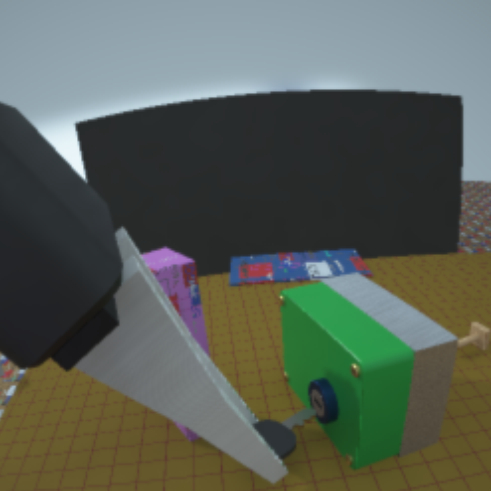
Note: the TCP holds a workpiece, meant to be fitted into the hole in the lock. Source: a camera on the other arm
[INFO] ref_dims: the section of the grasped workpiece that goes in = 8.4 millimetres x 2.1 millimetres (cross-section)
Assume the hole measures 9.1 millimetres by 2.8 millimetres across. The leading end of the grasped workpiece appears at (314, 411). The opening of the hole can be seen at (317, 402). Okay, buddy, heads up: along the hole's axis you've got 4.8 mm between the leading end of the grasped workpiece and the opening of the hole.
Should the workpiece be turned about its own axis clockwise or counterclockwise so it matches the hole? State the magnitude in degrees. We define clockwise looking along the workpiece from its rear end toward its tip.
Can't tell exactly from this view: probably between 27.0° clockwise and 27.0° counterclockwise. I'd look again from closer, or from another side.
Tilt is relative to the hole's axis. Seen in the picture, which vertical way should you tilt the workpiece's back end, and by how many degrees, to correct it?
Up, 13.5°
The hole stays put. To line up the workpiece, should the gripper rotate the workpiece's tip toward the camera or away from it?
Rotate the tip 14.4° toward the camera.
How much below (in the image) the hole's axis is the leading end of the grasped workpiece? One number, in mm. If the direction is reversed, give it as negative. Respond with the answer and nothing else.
3.4
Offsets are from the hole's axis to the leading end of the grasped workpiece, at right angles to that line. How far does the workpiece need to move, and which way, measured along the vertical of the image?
3.4 mm toward the top
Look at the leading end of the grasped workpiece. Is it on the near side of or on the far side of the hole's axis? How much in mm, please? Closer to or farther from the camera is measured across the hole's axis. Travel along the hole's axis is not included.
Can't tell exactly from this view: probably between 13.0 mm to the near side and 0.0 mm. A closer look or another angle would help.
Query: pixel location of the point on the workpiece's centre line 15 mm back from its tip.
(292, 425)
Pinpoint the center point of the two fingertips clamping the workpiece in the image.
(266, 450)
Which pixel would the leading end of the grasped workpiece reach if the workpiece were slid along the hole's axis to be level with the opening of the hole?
(323, 408)
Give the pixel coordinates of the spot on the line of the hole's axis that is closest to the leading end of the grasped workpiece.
(309, 405)
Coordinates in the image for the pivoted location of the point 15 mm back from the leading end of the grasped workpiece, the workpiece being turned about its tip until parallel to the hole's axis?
(286, 419)
